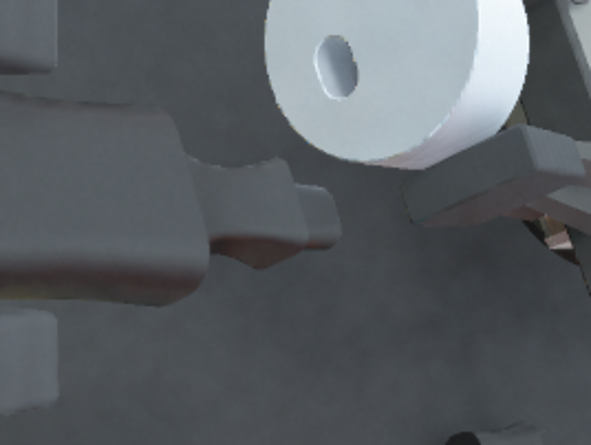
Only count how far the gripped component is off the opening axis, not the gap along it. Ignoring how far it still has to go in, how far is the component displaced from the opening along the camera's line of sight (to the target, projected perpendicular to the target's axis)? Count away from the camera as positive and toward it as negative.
-14 mm
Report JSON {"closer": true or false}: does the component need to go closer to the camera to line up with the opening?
{"closer": false}
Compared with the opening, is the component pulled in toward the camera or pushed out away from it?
Pulled in
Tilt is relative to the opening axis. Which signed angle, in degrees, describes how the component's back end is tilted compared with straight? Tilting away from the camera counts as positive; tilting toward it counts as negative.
+3.9°
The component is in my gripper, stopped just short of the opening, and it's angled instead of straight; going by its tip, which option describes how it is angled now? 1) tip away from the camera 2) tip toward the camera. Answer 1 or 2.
2
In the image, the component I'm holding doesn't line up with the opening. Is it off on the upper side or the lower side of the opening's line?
lower
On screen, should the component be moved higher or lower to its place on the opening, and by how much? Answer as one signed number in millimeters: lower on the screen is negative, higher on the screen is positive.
+18 mm
